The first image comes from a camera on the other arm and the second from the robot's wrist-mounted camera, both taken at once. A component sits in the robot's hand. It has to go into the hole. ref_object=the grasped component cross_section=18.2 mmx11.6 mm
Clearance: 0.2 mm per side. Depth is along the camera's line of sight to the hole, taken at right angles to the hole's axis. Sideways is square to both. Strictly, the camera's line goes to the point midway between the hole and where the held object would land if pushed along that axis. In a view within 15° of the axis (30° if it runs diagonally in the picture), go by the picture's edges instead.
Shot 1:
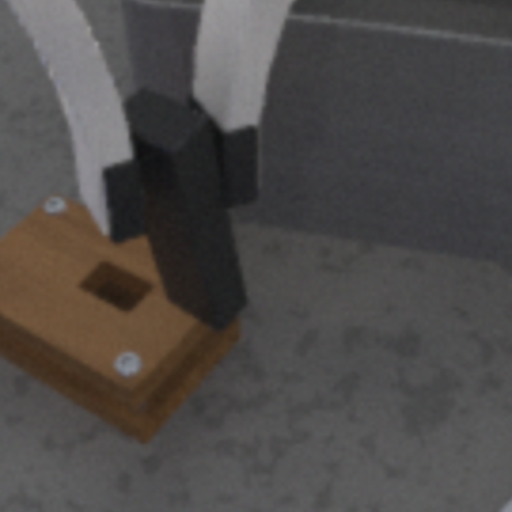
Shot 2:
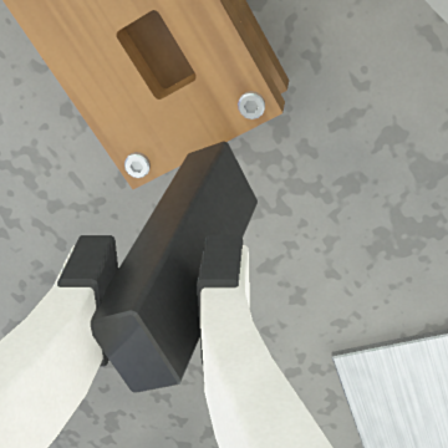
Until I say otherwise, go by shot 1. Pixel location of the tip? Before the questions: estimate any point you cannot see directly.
[207, 301]
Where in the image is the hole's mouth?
[115, 286]
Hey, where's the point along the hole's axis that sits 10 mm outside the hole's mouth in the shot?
[110, 260]
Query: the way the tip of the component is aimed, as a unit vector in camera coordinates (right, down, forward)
[0.13, 0.63, 0.77]
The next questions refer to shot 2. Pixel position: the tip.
[223, 178]
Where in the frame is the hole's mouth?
[156, 56]
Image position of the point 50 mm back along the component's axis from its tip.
[158, 305]
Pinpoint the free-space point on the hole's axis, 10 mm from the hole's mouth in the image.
[147, 69]
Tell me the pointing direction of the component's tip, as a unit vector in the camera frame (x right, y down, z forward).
[0.25, -0.62, 0.75]
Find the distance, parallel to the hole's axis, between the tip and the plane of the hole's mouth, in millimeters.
10.4 mm
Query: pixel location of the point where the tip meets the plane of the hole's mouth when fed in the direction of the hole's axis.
[228, 160]
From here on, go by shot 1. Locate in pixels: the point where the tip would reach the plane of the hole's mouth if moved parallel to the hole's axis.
[211, 328]
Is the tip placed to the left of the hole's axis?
No
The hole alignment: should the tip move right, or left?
Left
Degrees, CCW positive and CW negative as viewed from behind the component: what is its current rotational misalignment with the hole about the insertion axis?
-5°
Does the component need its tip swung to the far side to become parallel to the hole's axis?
No
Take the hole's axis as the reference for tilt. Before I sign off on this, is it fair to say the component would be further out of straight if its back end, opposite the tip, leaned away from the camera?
No
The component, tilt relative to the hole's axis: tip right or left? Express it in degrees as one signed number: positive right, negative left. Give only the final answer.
6
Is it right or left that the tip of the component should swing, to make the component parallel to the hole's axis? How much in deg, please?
Left, 6°
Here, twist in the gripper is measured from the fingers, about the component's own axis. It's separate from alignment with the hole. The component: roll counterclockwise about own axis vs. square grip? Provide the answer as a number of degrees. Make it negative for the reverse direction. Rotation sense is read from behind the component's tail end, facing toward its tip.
25
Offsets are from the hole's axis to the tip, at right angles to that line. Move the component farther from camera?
Yes
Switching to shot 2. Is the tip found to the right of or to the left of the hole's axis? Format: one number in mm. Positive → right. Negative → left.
26.3
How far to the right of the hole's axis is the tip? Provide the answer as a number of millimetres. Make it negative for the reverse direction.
26.3
